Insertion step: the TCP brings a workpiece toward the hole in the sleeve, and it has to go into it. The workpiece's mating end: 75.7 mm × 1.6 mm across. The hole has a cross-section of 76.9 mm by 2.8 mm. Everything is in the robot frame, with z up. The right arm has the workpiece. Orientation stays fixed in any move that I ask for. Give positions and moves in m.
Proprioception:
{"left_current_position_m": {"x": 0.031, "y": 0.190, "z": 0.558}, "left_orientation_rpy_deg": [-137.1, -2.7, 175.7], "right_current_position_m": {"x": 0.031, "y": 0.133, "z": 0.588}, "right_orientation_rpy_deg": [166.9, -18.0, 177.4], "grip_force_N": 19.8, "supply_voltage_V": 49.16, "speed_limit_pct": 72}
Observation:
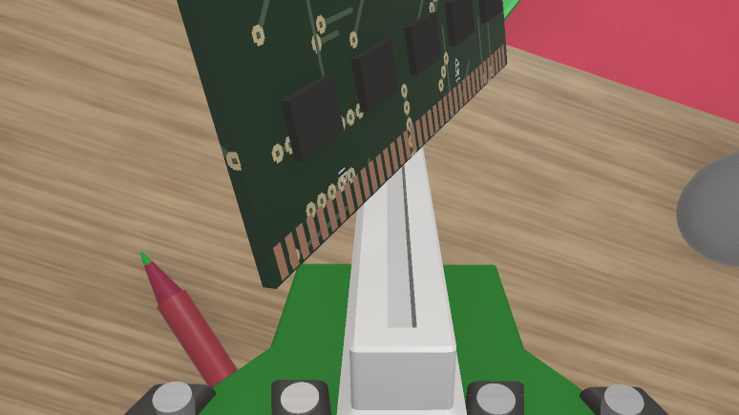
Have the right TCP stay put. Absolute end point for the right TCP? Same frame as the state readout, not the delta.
{"x": 0.031, "y": 0.133, "z": 0.588}
